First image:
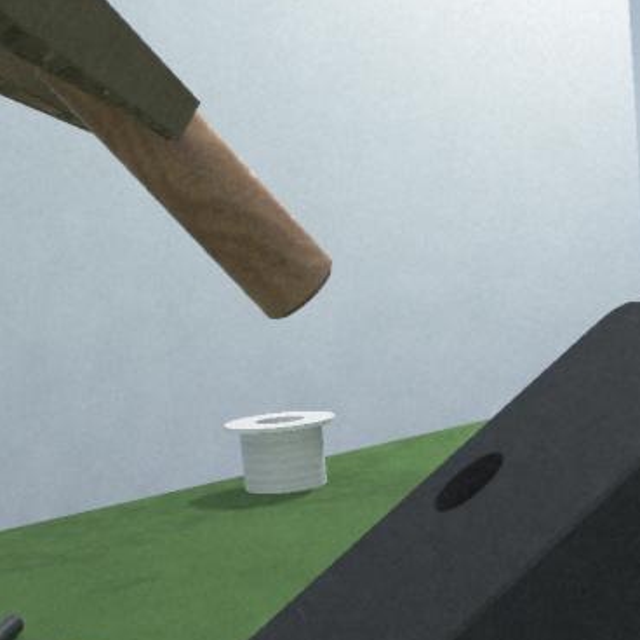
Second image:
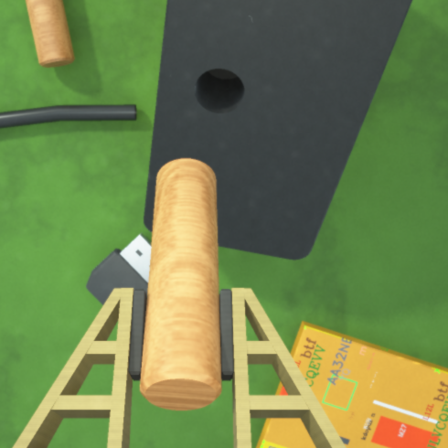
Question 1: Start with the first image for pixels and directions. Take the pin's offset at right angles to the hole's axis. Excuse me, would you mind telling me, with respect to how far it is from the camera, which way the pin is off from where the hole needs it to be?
Too far from the camera
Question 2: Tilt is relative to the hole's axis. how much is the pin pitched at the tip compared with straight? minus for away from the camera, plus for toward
-8°
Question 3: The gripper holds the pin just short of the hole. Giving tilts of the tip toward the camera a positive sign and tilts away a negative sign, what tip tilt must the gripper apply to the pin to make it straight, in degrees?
+8°
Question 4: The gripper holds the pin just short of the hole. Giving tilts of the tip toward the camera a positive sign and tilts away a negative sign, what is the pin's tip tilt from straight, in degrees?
-8°
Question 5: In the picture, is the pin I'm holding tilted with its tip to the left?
No
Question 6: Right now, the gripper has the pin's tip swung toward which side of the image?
Right
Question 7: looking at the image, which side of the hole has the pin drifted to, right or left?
left
